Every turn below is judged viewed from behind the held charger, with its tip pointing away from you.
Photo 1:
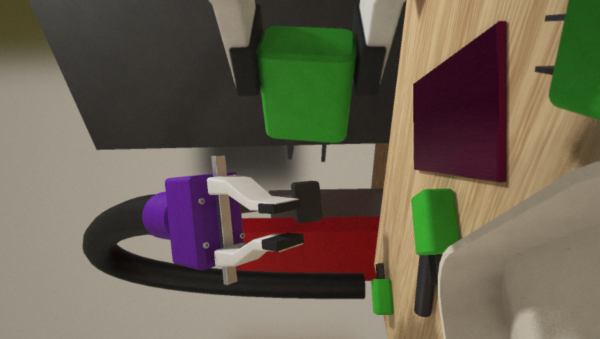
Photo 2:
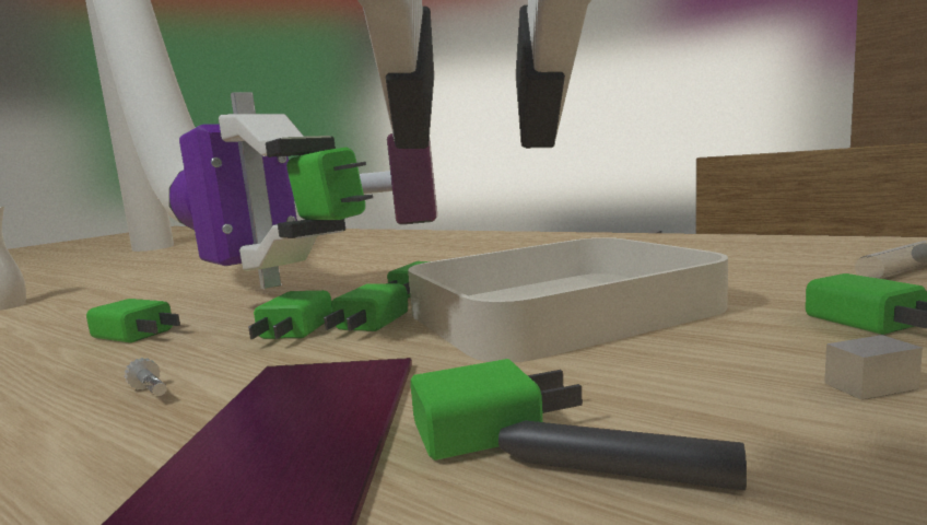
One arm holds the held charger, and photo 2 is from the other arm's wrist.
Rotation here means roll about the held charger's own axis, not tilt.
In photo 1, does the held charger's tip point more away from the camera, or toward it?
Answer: Away
